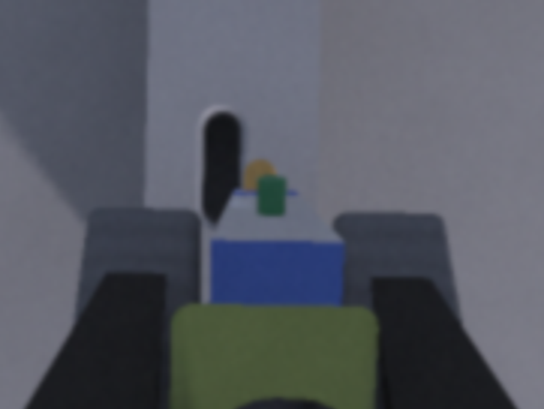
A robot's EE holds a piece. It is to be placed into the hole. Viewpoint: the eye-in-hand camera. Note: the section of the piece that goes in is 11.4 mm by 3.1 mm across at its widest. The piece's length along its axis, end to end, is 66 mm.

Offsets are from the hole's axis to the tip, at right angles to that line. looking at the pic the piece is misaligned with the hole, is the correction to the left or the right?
to the left
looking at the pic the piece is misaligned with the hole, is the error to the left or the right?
to the right
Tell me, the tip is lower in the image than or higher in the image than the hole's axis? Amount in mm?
4.4 mm lower
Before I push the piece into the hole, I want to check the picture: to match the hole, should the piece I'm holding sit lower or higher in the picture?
higher
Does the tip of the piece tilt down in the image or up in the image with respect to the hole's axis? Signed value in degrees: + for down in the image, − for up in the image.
-18
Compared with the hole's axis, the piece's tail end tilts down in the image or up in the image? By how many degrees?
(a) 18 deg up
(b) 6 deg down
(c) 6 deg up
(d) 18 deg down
d
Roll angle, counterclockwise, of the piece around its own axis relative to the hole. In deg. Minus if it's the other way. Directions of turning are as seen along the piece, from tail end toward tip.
0
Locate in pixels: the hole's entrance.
(221, 168)
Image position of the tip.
(258, 212)
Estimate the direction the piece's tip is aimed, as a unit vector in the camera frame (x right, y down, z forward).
[-0.02, -0.24, 0.97]
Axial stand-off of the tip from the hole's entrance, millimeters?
Unclear from nearly end-on: about 1 to 16 mm. A side view would help.
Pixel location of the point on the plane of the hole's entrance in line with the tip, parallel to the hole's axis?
(254, 208)
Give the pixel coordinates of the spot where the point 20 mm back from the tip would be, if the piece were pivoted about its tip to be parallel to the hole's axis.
(267, 222)
